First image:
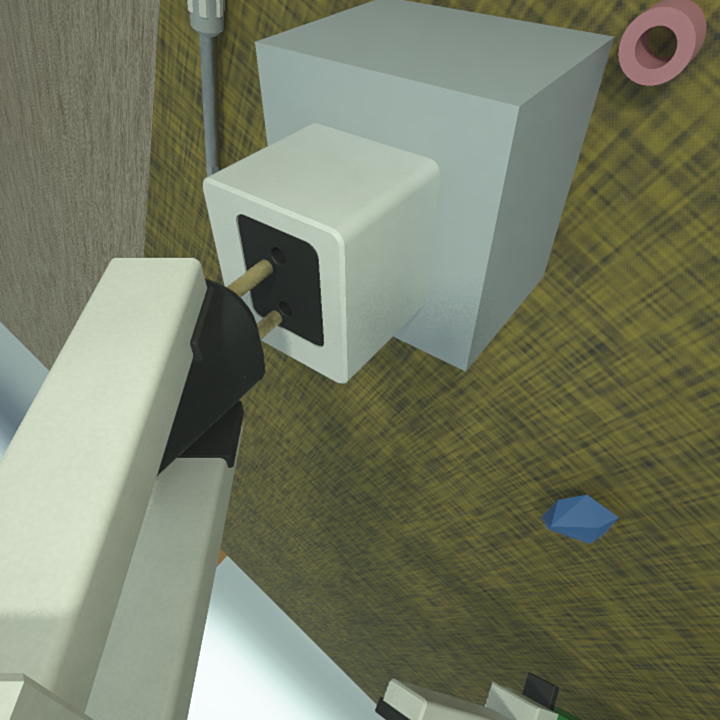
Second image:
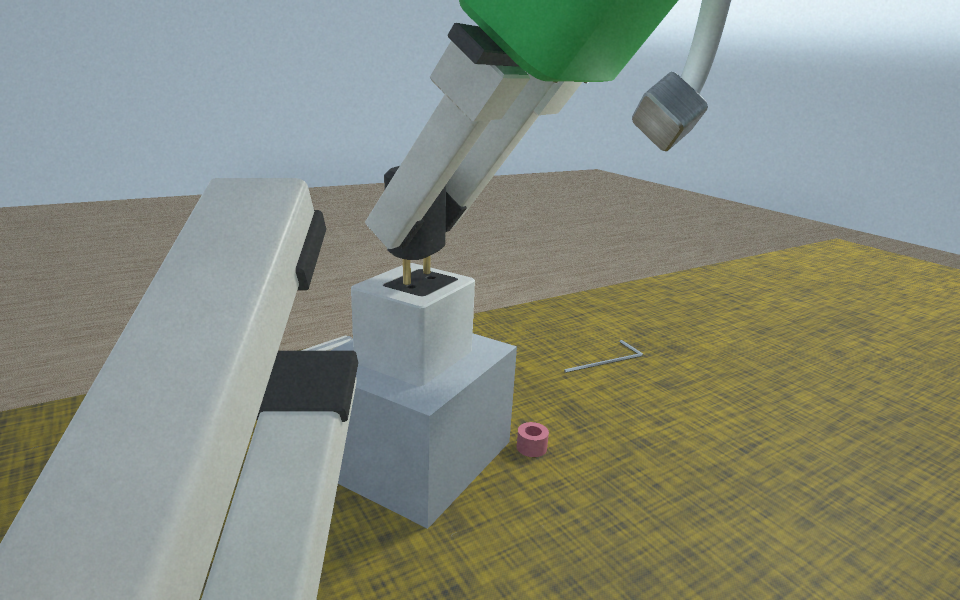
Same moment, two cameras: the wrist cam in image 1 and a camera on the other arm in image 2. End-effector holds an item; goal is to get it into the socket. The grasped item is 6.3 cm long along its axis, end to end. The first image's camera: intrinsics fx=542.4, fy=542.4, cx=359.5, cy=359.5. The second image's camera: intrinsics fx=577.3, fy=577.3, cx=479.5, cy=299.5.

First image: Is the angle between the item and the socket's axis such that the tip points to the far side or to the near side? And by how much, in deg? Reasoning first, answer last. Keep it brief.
If it were straight, the item would be seen about 58° from end-on
It's seen about 60° from end-on
Its tail end leans 60 - 58 = 2° to the far side, so its tip points to the near side
Answer: Near side, 2°
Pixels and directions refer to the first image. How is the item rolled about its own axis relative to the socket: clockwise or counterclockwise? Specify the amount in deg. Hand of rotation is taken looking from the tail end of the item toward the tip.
0°
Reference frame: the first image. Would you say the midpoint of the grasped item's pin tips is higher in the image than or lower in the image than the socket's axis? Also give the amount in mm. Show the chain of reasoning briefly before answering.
Tip at (273, 291), socket at (281, 284)
Gap along the axis ≈ 2.3 mm
Pushed straight in, it lands at (278, 287)
Its miss has a component of 1.1 px toward the bottom of the picture
Scale that way ≈ 3.49 px/mm
Offset = 1.1 / 3.49 = 0.3 mm
Answer: Lower, 0.3 mm
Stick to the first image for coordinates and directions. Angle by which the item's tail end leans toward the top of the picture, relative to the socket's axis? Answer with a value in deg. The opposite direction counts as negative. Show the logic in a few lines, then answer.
Tip at (273, 291)
20 mm back along its center line: (224, 331)
If it were straight, that would be at (222, 328)
The difference has a component of 3.2 px toward the bottom of the picture
At about 3.76 px/mm, that's 3.2 / 3.76 = 0.9 mm
Its tail end leans asin(0.9 / 20) = 3° that way, so its tip points toward the top of the picture
Answer: -3
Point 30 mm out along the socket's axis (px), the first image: (203, 341)
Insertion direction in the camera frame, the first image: [0.59, -0.58, 0.57]
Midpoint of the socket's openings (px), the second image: (421, 281)
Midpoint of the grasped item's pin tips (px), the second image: (417, 278)
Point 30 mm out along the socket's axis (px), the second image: (421, 231)
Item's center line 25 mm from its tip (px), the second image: (416, 236)
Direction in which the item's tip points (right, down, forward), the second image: [-0.03, 0.91, 0.42]
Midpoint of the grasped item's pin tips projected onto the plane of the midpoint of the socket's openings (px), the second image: (417, 282)
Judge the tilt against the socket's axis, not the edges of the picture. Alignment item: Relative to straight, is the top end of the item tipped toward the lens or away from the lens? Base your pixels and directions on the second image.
The top end is tipped 3° toward the lens.
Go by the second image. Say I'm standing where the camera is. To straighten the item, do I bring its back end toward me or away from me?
Away
